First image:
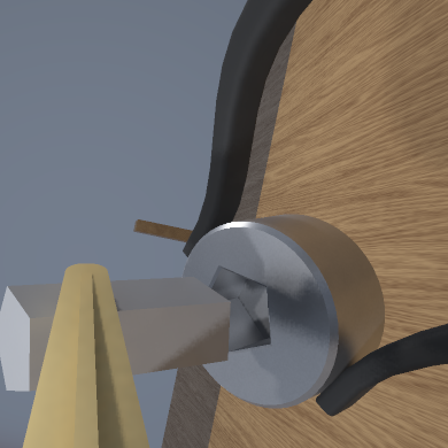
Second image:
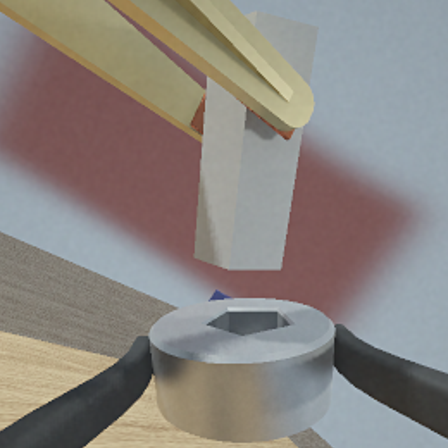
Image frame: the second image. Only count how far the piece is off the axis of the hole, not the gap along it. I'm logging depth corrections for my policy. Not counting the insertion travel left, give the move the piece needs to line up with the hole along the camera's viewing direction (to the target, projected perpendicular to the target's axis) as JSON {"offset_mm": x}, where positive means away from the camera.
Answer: {"offset_mm": 5.2}
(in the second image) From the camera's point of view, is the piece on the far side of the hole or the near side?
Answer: The near side
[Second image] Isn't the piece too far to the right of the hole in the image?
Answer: No
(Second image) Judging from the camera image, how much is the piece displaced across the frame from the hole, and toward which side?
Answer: 2.8 mm toward the left
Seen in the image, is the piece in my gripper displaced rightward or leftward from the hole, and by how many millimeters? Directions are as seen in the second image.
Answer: Leftward, 2.8 mm
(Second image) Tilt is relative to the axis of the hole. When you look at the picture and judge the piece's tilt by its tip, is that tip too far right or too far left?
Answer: The tip is too far left.
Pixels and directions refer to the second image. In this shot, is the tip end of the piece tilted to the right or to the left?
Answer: It's tilted to the left.
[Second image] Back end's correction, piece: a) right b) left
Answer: b
